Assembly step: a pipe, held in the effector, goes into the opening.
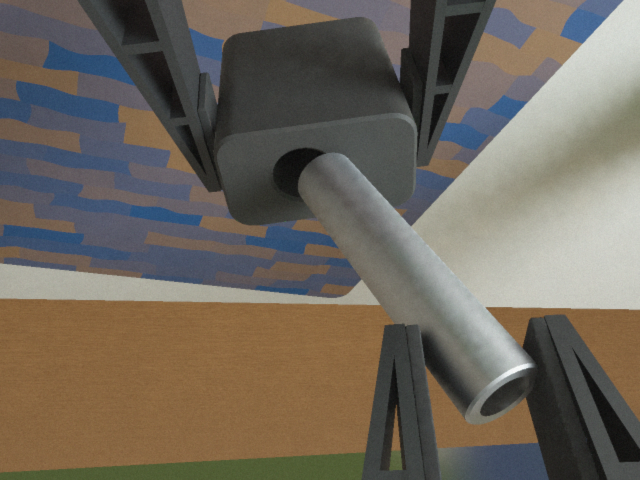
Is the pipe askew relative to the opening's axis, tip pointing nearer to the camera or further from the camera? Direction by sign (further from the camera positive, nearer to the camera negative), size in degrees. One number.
0
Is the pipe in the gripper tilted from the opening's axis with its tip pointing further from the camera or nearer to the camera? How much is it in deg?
0°
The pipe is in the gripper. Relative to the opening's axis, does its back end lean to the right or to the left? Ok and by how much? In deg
right, 21°
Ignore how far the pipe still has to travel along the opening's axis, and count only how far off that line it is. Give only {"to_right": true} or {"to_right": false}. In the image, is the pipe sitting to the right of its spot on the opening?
{"to_right": true}
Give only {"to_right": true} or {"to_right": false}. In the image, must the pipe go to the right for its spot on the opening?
{"to_right": false}
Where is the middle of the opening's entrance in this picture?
x=303, y=175
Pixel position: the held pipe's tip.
x=325, y=179
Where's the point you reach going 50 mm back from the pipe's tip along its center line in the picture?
x=457, y=339
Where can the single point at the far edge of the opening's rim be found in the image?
x=307, y=198
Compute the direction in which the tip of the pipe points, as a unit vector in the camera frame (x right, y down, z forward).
[-0.43, -0.60, 0.68]
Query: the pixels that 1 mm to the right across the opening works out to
4.3
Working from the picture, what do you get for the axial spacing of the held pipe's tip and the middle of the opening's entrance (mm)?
2.6 mm
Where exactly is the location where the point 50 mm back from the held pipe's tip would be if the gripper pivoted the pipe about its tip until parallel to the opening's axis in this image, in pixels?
x=355, y=370
